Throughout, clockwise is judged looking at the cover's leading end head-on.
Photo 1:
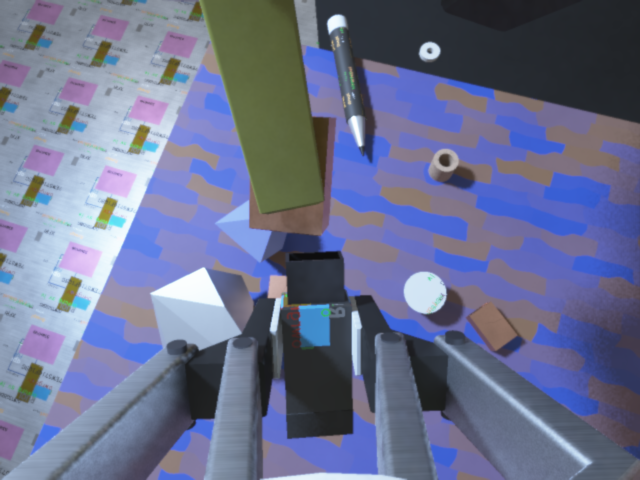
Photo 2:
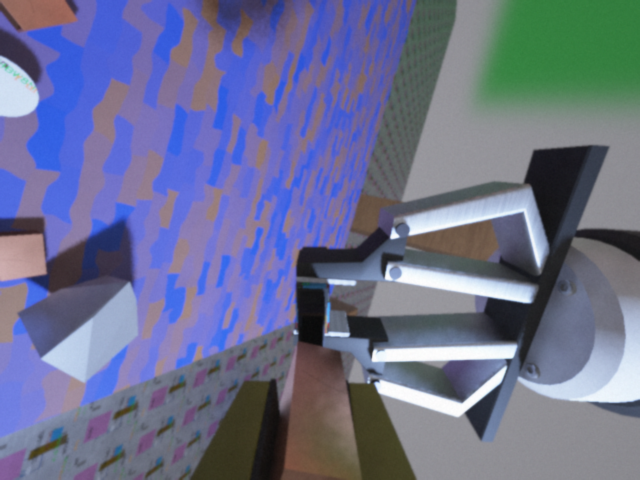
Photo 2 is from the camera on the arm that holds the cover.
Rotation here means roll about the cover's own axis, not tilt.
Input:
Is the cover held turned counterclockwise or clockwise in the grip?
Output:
counterclockwise
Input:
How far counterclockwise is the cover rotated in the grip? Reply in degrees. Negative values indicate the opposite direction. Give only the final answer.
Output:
14
